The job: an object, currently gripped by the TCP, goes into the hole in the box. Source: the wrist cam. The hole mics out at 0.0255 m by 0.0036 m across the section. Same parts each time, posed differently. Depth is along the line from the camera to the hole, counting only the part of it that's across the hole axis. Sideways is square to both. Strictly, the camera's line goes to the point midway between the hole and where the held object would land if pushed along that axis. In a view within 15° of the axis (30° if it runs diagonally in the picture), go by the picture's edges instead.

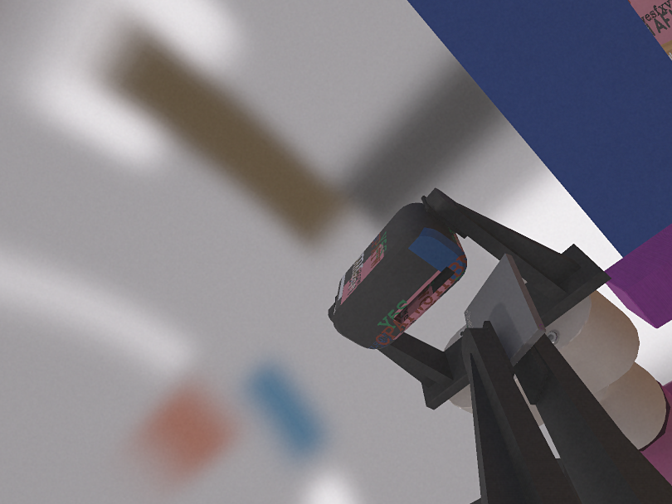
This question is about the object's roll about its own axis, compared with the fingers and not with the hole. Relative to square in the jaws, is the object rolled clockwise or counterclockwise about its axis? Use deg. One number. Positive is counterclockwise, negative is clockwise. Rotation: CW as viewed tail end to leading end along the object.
-19

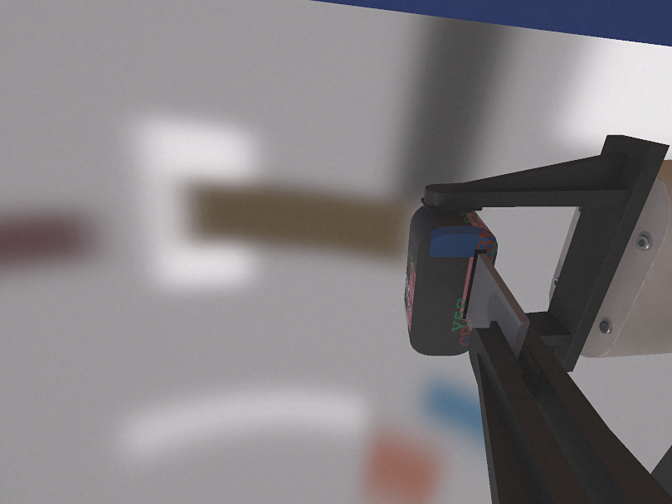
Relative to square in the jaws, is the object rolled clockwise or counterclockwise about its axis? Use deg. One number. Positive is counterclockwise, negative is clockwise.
0
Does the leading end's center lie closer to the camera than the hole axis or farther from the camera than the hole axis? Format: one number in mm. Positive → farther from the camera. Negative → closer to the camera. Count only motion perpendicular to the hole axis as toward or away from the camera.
0.0

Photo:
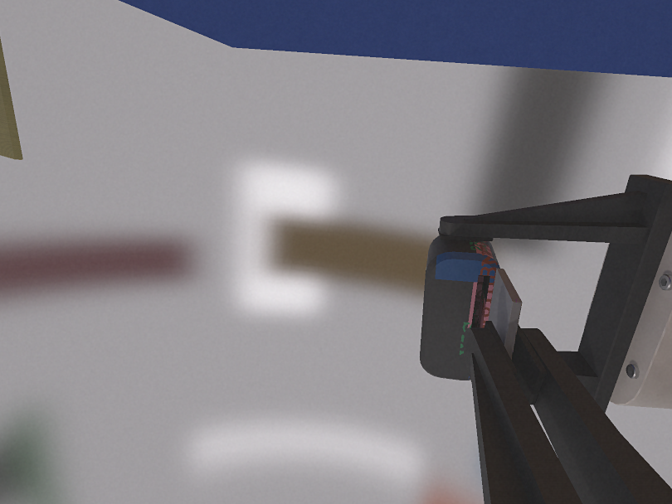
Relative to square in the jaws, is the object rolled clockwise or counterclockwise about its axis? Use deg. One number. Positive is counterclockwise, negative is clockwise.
-3
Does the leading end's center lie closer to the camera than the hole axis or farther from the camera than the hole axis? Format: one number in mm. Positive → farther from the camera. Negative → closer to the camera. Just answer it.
-2.5

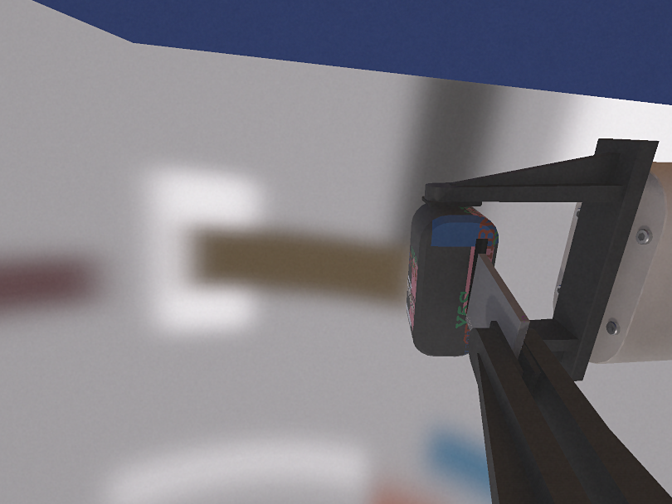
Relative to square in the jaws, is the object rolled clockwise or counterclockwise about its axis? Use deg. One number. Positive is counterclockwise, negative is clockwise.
0
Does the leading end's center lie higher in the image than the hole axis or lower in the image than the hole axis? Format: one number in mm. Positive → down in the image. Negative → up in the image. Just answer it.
2.6

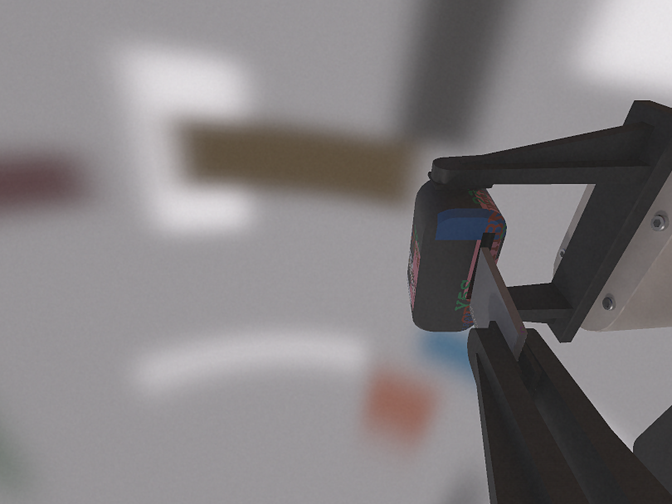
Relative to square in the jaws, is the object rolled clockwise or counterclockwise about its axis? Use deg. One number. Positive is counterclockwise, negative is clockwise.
4
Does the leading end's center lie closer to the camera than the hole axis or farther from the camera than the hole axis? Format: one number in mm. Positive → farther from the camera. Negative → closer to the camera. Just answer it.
1.7

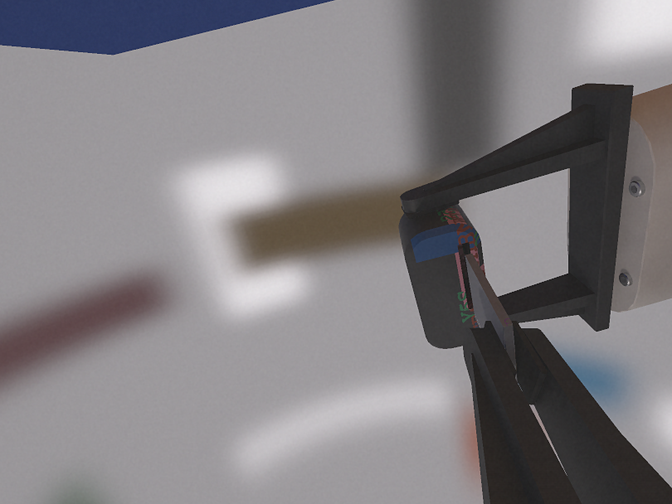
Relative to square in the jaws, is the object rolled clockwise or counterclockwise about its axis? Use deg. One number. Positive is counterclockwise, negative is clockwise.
17

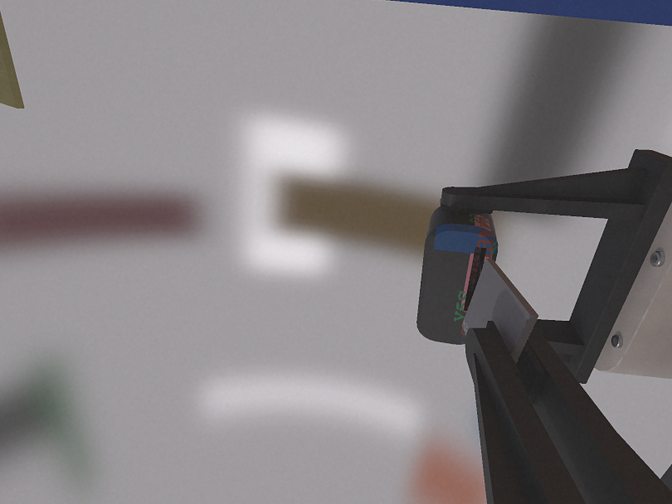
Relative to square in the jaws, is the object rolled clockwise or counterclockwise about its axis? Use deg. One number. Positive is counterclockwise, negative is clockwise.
-10
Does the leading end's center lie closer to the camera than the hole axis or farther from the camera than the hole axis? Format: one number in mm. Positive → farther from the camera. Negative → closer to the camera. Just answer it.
-2.3

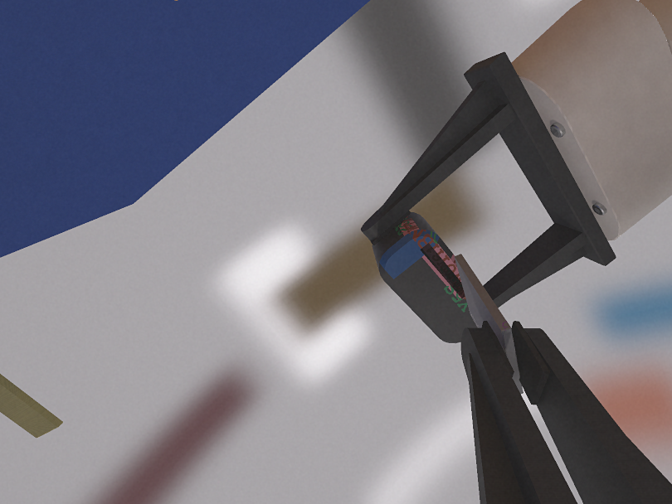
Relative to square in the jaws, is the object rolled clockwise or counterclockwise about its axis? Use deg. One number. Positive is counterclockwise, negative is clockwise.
22
